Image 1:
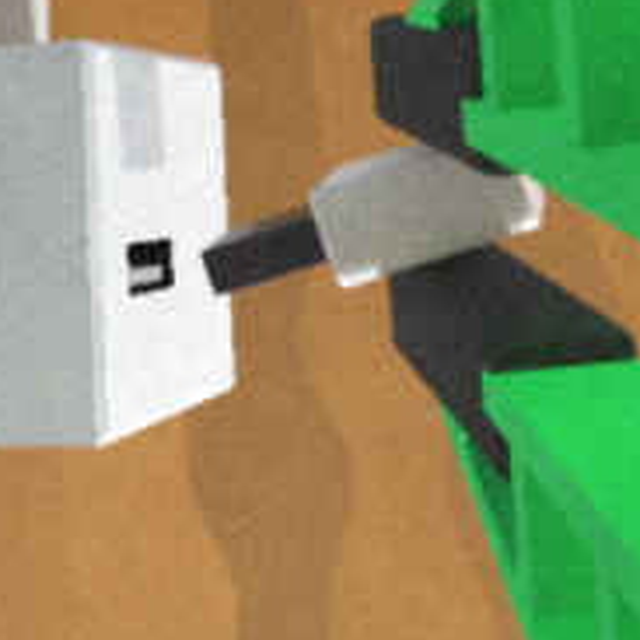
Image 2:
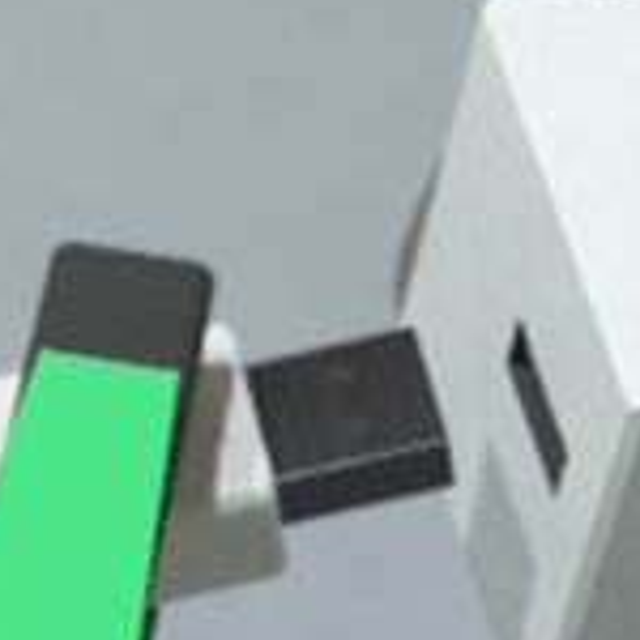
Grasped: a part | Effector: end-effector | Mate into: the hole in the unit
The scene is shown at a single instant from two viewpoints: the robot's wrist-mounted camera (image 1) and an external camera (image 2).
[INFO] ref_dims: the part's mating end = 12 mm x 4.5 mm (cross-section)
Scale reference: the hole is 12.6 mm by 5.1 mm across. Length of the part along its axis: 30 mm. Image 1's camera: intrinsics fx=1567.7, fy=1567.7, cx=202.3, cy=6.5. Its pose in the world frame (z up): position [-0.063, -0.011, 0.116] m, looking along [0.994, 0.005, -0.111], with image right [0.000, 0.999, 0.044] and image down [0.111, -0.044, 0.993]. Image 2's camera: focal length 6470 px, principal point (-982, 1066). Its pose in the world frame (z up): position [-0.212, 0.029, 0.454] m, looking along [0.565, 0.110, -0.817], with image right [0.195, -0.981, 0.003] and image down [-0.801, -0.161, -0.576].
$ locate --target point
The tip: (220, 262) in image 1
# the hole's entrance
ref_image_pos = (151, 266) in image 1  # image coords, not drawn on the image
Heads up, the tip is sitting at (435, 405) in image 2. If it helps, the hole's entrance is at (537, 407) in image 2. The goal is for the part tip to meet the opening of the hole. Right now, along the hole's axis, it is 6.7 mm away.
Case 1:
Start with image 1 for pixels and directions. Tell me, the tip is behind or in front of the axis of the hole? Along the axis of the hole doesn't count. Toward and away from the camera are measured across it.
behind

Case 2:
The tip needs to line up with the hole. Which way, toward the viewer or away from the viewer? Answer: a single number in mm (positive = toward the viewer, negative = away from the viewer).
1.2

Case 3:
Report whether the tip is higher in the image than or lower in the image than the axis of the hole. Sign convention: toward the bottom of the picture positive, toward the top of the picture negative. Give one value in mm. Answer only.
-0.1

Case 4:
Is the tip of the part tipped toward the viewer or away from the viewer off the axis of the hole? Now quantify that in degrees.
2° toward

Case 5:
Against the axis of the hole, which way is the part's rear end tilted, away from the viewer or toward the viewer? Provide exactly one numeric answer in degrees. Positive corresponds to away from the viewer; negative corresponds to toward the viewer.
2

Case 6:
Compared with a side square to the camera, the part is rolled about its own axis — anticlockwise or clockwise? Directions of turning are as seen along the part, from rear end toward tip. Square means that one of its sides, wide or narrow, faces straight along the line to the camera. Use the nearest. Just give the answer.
anticlockwise

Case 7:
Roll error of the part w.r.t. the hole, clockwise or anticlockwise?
anticlockwise

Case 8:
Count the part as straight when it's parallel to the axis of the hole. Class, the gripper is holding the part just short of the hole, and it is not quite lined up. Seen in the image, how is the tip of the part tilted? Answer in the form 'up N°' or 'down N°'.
down 15°

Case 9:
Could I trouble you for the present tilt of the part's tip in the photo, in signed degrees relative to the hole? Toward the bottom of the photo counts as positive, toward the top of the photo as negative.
+15°
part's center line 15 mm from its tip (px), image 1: (367, 216)
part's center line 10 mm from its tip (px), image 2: (288, 440)
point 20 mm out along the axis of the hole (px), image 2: (247, 437)
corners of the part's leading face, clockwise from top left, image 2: (414, 322), (450, 440), (457, 488), (421, 370)
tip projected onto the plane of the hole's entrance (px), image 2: (532, 395)
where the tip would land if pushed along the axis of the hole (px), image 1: (155, 264)

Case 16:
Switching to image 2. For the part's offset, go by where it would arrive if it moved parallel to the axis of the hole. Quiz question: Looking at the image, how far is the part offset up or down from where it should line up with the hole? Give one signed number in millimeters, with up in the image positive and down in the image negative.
+0.9 mm

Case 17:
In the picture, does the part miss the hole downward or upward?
It misses upward in the picture.
